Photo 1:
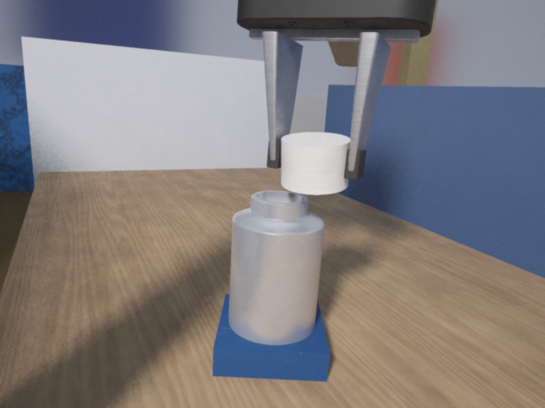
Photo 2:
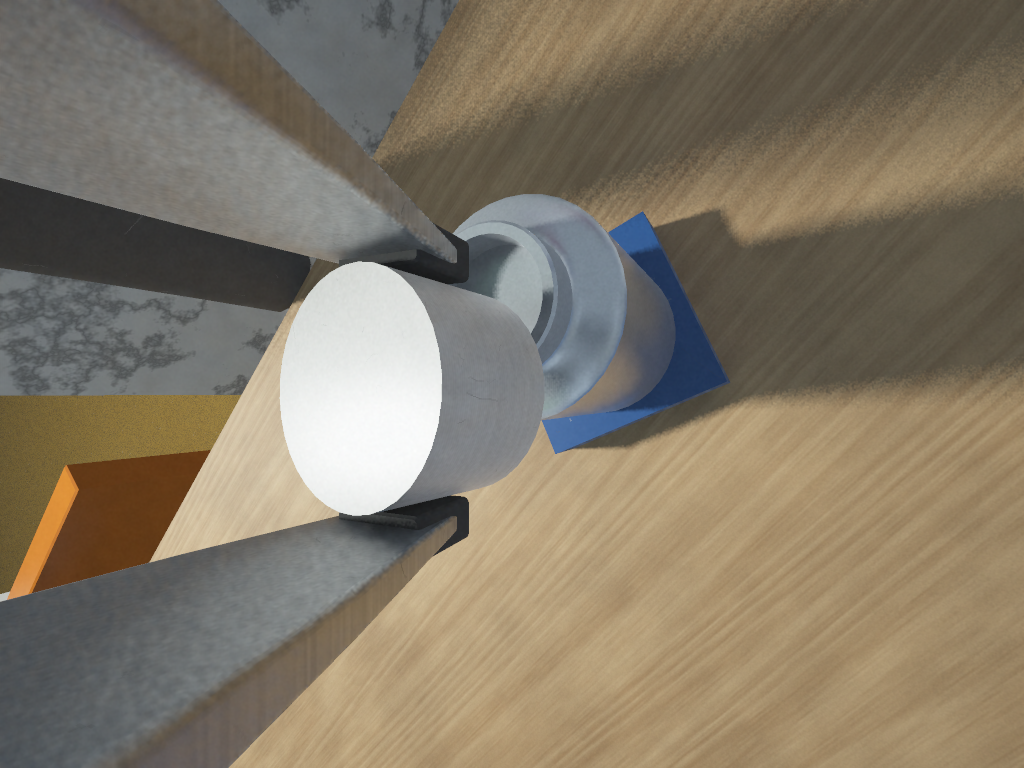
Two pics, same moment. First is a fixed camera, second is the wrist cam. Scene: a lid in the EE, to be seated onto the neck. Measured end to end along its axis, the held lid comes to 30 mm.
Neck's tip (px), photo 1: (280, 196)
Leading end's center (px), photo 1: (314, 183)
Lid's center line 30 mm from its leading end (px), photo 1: (315, 139)
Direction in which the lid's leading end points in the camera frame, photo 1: [0.01, 0.93, 0.36]
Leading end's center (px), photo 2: (461, 391)
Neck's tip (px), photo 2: (483, 298)
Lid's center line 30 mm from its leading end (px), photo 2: (350, 388)
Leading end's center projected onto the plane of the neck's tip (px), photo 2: (488, 391)
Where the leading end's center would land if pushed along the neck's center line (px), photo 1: (312, 201)

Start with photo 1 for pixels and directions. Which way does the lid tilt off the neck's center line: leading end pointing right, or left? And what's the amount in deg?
Right, 3.4°

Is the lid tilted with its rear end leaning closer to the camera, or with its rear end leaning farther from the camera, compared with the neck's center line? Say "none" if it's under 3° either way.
Closer

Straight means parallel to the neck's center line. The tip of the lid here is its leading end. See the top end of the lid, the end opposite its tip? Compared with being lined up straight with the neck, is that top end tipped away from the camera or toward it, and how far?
Toward the camera, 6.7 degrees.

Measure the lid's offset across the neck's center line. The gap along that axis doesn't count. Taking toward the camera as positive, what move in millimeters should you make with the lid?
-6.5 mm

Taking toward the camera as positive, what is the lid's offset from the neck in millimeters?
6.5 mm

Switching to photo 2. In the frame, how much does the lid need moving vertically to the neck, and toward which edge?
22.8 mm, toward the top edge

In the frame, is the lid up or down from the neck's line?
It's down from the line in the frame.
